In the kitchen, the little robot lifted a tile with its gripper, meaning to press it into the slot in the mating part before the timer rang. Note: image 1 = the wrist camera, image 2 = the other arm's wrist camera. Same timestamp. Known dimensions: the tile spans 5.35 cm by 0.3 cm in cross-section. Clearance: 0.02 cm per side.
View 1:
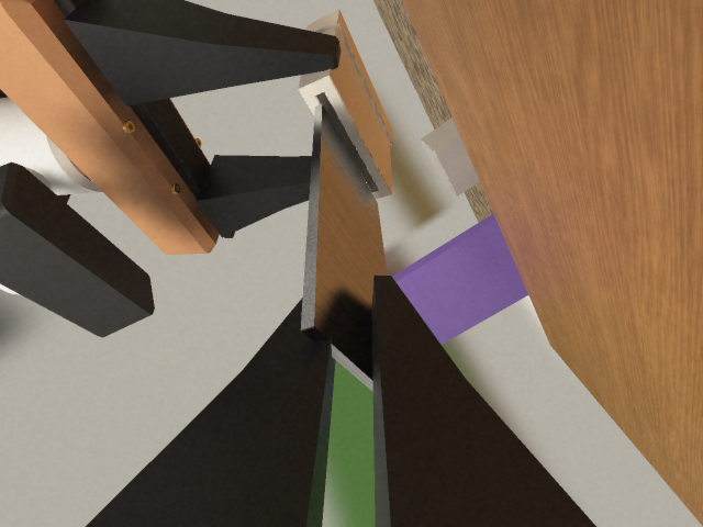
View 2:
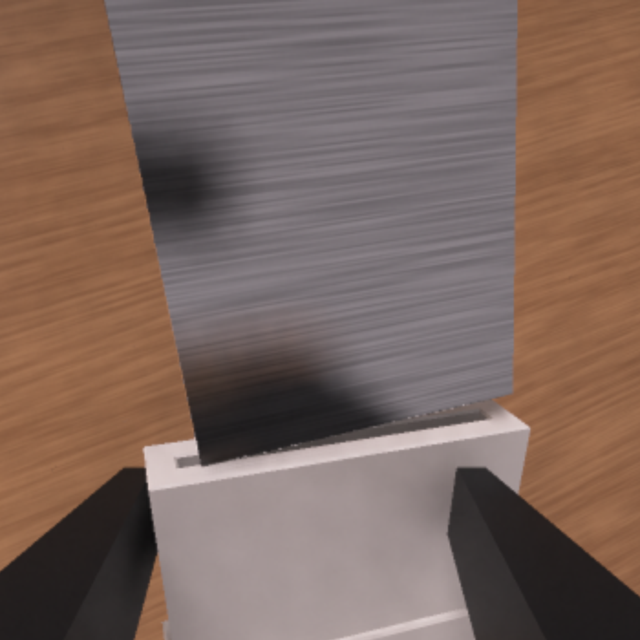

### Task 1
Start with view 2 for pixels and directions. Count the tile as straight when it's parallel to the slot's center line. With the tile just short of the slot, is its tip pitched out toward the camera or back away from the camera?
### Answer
Out toward the camera

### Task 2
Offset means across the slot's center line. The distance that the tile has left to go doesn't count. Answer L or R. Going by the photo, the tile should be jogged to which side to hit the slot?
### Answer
L

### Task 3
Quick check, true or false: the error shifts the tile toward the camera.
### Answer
True

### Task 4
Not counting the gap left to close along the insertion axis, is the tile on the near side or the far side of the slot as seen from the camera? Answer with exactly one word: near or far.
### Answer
near

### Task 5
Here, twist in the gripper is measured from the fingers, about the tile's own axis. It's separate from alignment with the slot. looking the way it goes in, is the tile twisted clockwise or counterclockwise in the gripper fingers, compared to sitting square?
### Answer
counterclockwise

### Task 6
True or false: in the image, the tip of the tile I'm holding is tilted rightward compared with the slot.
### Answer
True

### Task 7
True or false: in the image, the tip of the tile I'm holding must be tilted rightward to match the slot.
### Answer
False

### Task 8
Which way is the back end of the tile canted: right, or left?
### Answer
It's canted left.
